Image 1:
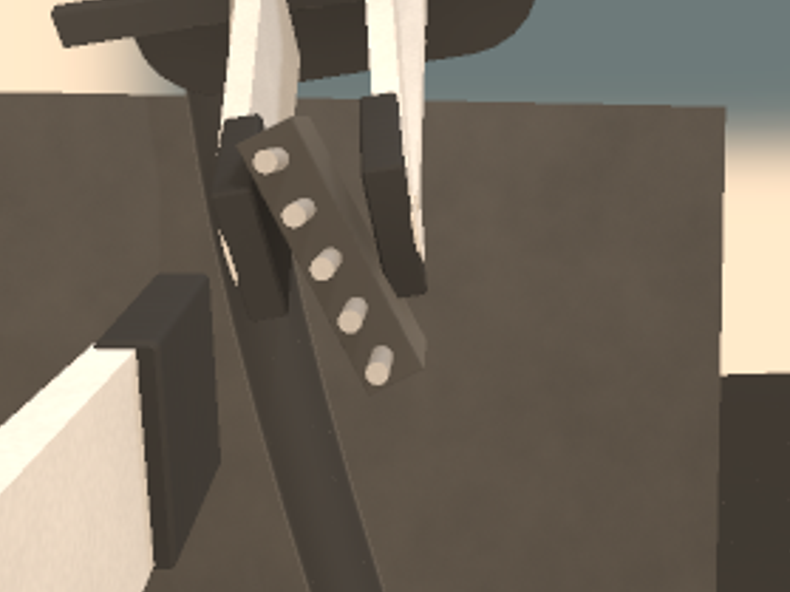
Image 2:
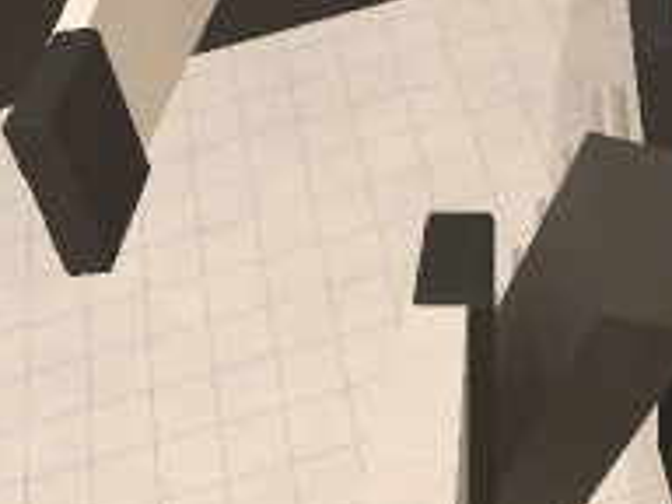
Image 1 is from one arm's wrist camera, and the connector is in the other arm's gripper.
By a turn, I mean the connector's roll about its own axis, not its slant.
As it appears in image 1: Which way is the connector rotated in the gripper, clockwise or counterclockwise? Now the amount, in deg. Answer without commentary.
18° counterclockwise
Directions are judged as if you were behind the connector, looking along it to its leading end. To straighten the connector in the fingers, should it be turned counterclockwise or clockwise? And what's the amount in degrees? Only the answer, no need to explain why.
18° counterclockwise
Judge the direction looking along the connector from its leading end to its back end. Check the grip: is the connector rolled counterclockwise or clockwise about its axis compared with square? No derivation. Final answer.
Counterclockwise
